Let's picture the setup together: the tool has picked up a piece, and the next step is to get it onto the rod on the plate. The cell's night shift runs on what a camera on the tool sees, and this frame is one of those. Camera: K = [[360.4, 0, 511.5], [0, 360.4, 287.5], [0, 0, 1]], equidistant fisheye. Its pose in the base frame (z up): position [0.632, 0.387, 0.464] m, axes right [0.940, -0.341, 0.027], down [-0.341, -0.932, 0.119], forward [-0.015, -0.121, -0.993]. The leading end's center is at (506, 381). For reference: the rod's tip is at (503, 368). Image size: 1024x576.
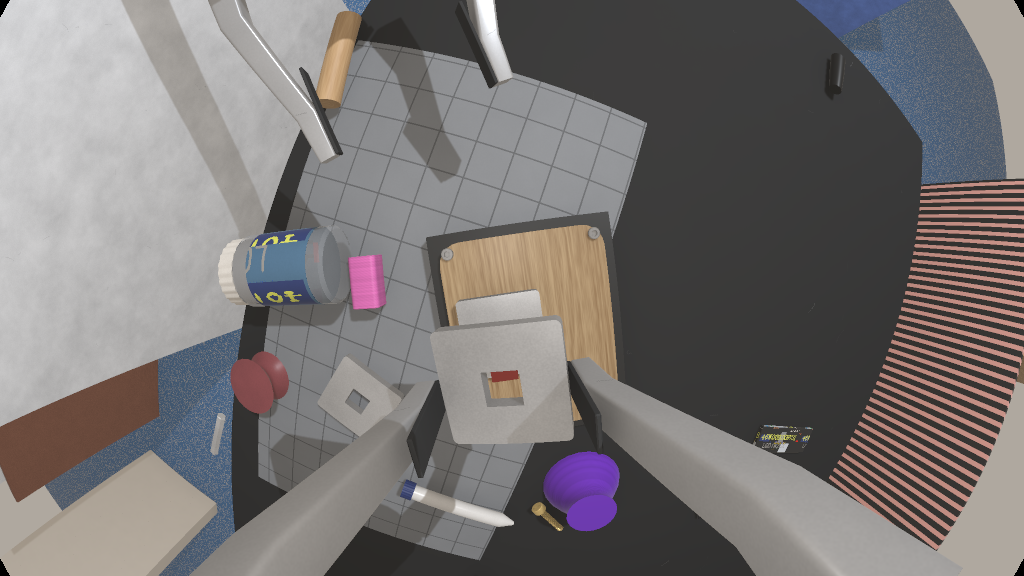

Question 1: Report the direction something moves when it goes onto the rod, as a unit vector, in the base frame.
[0.00, 0.00, -1.00]
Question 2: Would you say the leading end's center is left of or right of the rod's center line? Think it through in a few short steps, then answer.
Leading end at (506, 381), rod at (503, 368)
Gap along the axis ≈ 16.1 mm
Pushed straight on, it lands at (505, 366)
Its miss has a component of 2.2 px right
Scale that way ≈ 2.47 px/mm
Offset = 2.2 / 2.47 = 0.9 mm
Final answer: right
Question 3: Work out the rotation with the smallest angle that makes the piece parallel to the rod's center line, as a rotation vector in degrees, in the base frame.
[1, 12, 0]
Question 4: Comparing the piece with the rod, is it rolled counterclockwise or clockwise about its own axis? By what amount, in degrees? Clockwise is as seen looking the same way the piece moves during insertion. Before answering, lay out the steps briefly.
Across its leading end, its midline runs from (448, 384) to (568, 376)
Matched to the rod, that would run from (447, 384) to (568, 376)
So it's rolled about 0°
Final answer: 0 deg
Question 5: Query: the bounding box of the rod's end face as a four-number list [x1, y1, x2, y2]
[487, 353, 518, 382]
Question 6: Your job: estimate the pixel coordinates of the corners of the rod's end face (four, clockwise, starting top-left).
(487, 357), (514, 353), (518, 378), (492, 382)
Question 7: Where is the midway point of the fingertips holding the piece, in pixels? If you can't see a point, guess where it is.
(504, 386)
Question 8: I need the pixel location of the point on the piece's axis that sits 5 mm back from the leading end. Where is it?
(503, 387)
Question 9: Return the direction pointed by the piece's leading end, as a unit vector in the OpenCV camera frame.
[0.17, -0.16, 0.97]
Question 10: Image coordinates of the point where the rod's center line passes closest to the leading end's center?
(503, 383)
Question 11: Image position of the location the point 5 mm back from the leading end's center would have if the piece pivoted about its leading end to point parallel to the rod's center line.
(506, 386)
